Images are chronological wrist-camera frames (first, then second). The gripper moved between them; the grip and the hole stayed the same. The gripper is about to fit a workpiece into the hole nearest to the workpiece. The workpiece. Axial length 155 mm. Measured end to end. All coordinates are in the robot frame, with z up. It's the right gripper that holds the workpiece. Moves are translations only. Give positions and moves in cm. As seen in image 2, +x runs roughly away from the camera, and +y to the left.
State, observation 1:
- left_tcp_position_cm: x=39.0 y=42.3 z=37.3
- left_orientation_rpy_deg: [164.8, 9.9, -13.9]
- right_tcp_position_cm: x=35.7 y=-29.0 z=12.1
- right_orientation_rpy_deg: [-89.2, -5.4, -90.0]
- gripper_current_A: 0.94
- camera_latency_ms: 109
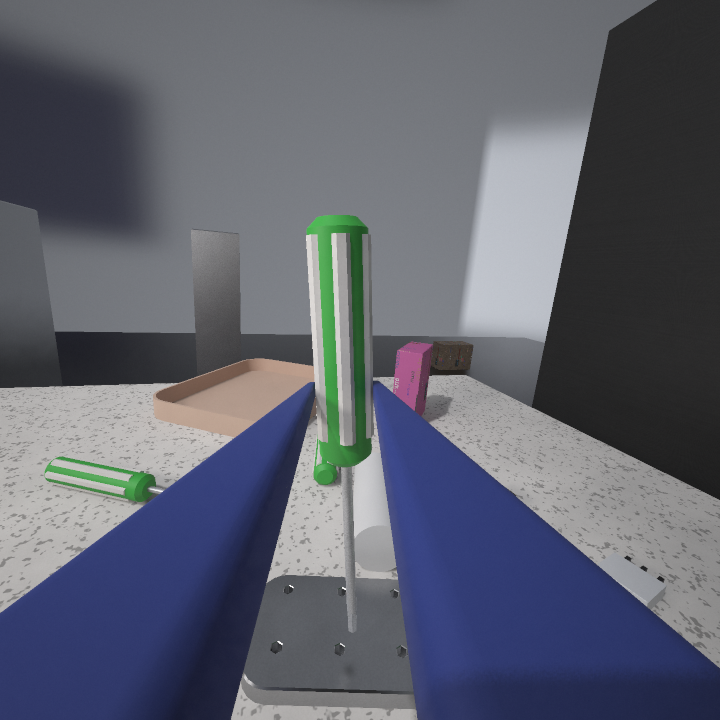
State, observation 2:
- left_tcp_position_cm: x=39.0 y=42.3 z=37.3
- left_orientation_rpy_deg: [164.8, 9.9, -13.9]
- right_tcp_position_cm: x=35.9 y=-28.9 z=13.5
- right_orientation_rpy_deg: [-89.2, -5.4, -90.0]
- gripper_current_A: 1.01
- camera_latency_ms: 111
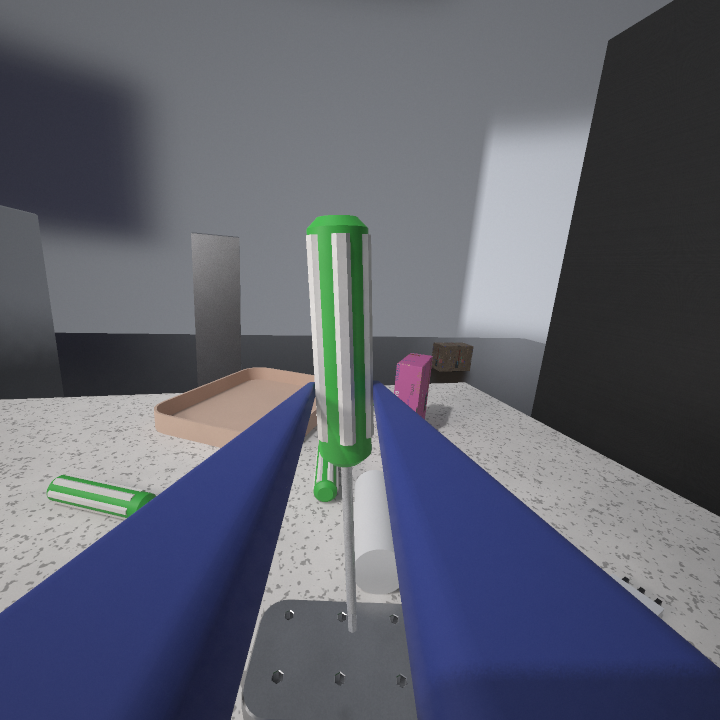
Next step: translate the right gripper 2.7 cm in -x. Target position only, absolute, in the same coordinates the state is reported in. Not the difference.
x=33.2 y=-28.9 z=13.5
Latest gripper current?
1.01 A
